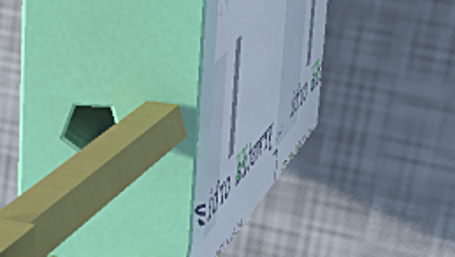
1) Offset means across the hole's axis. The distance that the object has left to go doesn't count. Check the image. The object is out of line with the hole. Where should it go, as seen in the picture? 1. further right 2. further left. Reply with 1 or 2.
2

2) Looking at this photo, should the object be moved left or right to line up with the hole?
It should be moved left.

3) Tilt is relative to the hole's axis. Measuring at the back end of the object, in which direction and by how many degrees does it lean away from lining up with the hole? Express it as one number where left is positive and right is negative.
+16°

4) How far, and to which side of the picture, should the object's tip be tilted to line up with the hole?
16° to the left

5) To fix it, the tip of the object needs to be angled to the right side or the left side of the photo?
It needs to be angled to the left side.

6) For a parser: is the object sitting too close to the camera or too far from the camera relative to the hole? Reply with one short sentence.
It is too close to the camera.

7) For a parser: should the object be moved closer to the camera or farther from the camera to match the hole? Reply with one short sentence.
It should be moved farther from the camera.
